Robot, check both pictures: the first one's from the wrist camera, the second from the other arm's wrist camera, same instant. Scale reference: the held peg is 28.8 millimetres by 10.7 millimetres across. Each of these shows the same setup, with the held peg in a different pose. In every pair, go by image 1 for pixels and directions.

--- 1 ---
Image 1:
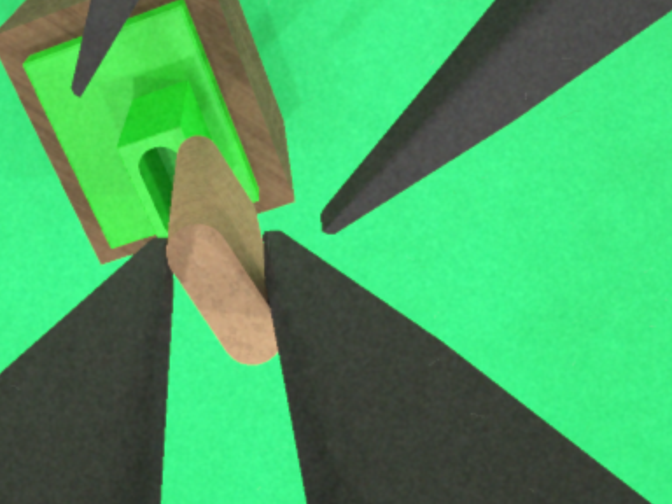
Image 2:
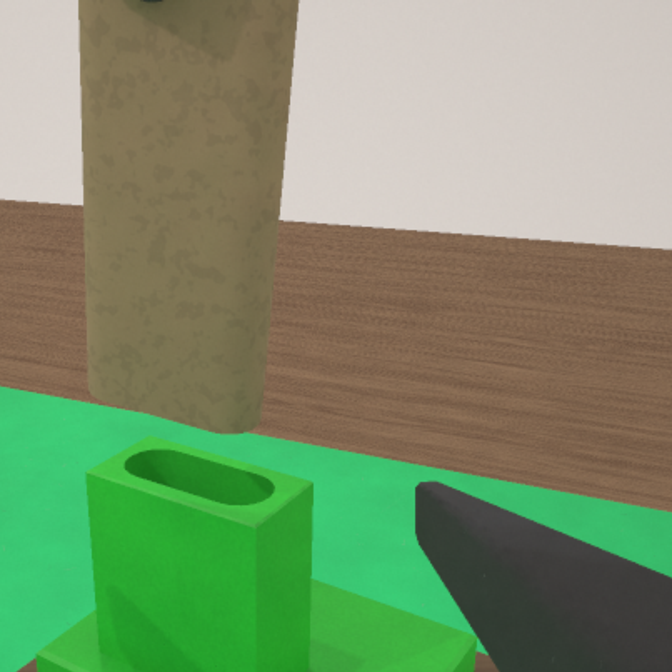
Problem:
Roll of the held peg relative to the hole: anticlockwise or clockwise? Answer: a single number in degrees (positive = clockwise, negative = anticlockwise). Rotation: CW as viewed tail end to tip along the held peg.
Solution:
-11

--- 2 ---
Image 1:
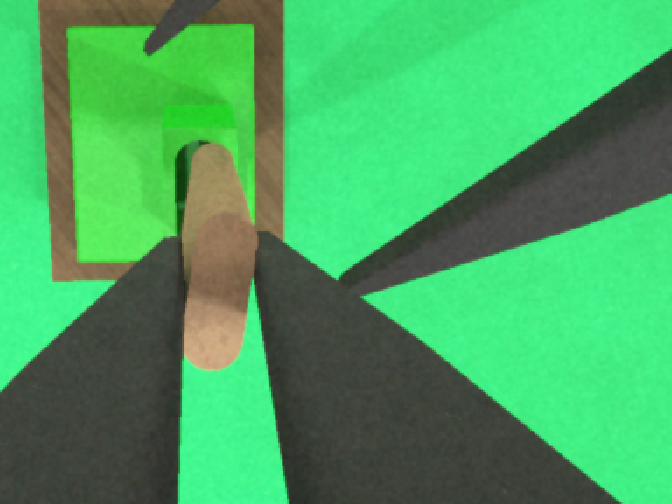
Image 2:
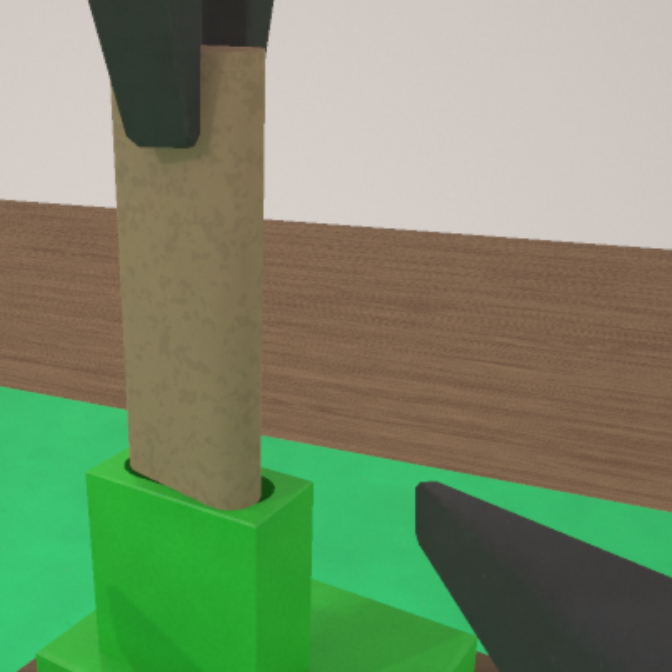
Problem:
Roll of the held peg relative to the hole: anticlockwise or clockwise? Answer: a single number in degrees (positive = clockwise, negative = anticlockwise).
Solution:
9

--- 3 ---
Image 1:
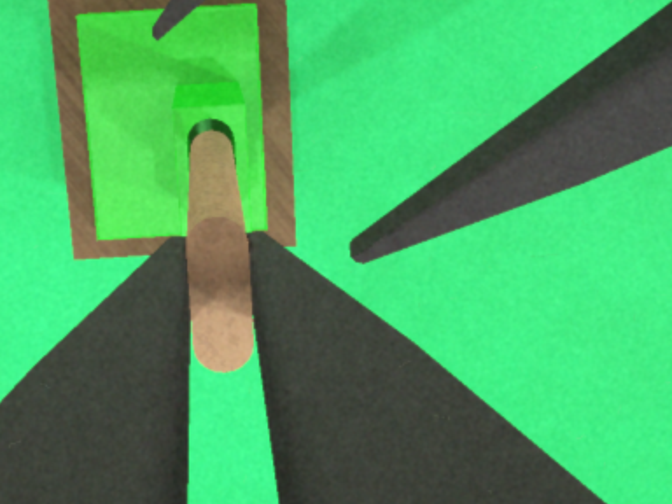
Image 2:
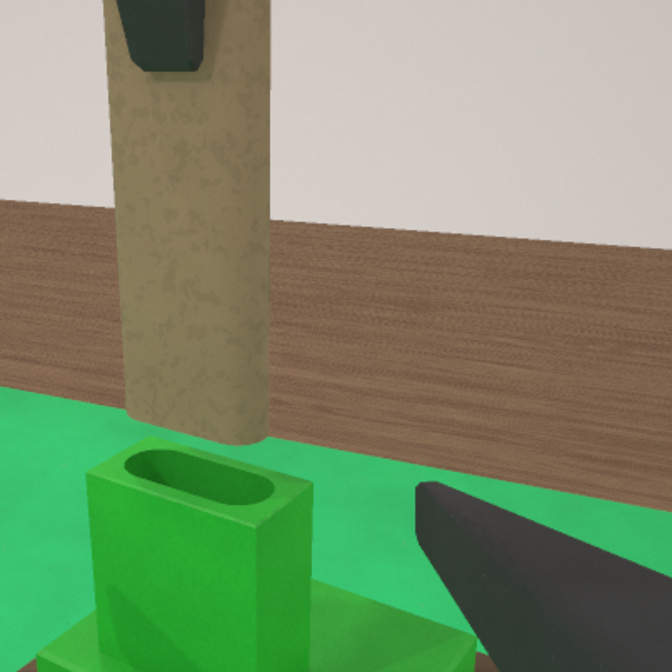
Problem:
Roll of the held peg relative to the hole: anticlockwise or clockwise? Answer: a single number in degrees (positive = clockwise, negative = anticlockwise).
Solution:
0
